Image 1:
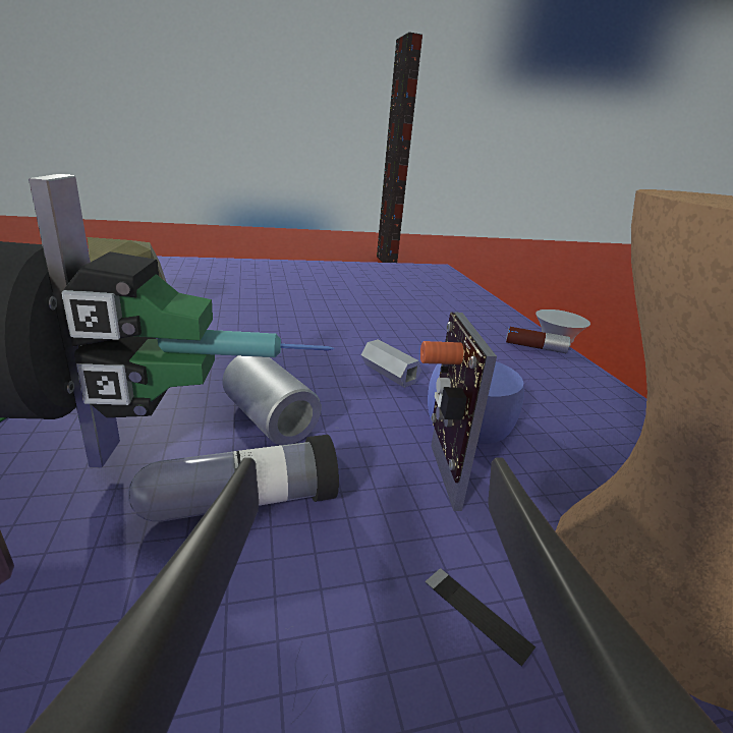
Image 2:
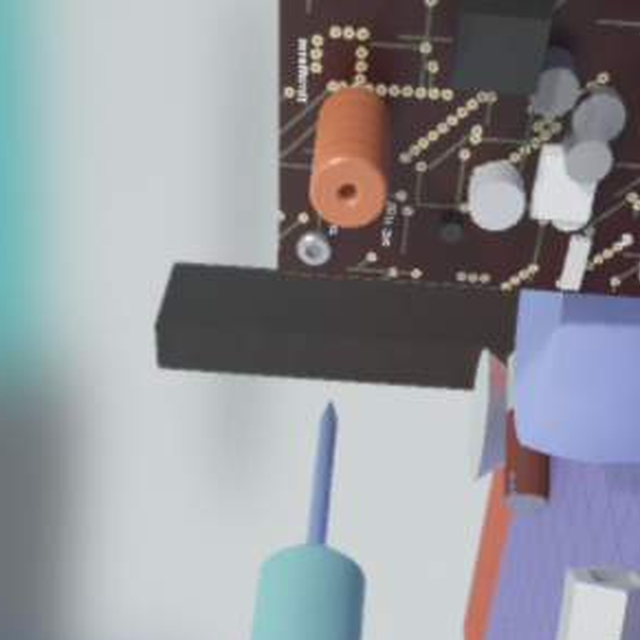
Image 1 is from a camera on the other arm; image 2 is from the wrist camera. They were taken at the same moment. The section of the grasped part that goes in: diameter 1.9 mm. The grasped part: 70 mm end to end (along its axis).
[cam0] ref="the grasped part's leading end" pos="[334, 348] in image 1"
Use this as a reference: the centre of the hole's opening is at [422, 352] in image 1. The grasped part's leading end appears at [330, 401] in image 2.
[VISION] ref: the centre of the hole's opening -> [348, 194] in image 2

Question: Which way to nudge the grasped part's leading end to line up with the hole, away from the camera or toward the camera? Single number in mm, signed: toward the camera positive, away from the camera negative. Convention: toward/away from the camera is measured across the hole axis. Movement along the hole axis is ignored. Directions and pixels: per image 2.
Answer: 0.0
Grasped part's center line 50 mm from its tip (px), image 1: [210, 342]
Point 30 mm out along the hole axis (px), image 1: [352, 349]
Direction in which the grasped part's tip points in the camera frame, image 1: [0.99, 0.05, 0.13]
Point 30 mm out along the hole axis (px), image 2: [335, 353]
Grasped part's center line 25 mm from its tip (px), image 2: [311, 586]
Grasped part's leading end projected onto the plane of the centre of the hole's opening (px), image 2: [348, 194]
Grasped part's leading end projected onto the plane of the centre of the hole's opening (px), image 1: [422, 352]
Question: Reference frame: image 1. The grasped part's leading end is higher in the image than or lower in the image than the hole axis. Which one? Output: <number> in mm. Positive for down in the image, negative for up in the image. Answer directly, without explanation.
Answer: 0.0
